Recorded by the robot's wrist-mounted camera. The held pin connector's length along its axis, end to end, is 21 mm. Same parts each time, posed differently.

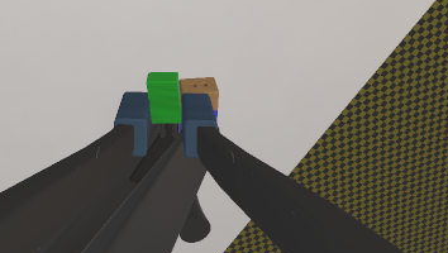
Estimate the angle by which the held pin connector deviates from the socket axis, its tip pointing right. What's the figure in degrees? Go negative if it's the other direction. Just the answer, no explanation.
6

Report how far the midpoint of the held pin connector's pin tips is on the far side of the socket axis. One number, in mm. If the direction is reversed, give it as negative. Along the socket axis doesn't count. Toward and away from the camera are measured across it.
-24

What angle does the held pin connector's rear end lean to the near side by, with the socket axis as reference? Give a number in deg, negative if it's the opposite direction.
0

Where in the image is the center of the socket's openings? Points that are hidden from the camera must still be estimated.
[198, 84]

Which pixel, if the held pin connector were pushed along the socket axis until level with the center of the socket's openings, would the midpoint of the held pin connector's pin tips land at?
[169, 137]

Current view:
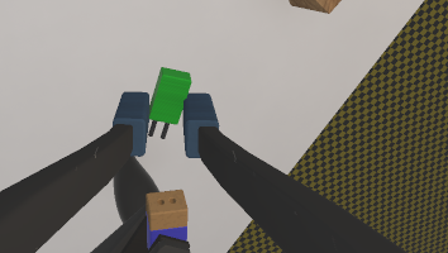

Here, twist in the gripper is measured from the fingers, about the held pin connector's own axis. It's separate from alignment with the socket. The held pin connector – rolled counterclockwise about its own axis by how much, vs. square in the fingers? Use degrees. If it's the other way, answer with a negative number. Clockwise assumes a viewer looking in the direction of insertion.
4

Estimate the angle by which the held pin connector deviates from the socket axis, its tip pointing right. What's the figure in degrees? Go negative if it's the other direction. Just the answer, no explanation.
-15

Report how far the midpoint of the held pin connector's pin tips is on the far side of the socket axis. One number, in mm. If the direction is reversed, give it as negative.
1

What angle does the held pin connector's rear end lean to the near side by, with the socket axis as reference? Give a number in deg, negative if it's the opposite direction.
-8

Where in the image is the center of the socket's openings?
[166, 201]

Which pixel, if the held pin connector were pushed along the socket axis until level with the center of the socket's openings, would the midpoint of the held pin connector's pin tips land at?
[157, 198]
